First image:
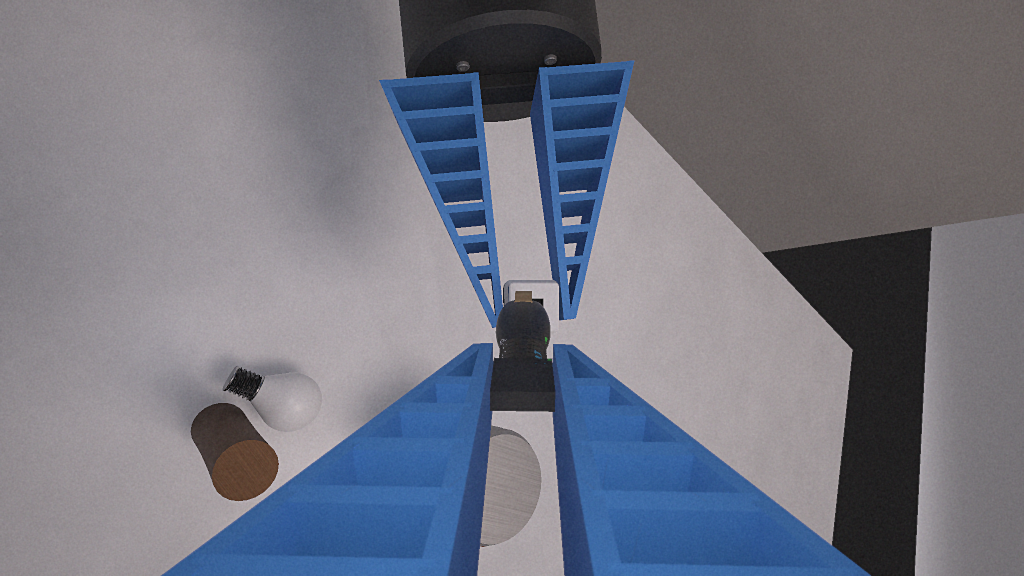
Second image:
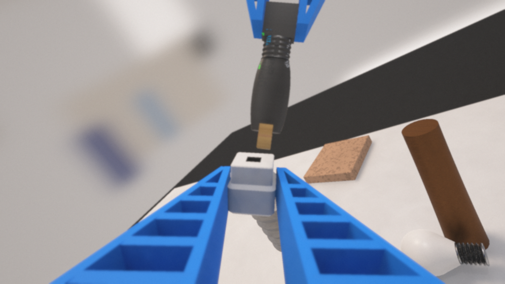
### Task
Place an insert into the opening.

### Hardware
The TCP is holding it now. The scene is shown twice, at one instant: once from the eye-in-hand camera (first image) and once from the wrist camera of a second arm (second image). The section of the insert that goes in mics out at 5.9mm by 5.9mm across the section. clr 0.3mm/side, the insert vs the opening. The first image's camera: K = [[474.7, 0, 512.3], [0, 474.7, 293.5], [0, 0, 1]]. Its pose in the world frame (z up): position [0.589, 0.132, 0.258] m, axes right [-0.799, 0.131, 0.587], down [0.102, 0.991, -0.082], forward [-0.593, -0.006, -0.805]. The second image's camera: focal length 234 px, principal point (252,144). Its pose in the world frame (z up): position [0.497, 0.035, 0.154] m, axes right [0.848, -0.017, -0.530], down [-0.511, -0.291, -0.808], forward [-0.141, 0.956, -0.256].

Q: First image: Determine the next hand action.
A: Tilt the insert's back end 4° right and 21° up in the image, pivoting on its tip. Shift the insert 5 mm right and 3 mm down in the image. Then guide it straight in.
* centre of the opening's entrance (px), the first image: (534,307)
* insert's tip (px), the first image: (523,298)
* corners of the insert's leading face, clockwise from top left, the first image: (515,290), (531,290), (531,306), (515,305)
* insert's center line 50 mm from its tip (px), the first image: (522,366)
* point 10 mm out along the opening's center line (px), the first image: (537,308)
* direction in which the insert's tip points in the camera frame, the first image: [0.02, -0.35, 0.94]
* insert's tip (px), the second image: (263,148)
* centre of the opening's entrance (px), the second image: (253,159)
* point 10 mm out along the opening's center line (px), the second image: (254,138)
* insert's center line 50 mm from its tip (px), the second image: (277,40)
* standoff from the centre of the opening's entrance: 7 mm
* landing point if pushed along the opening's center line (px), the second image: (262,162)
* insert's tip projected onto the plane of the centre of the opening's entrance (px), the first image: (522,298)
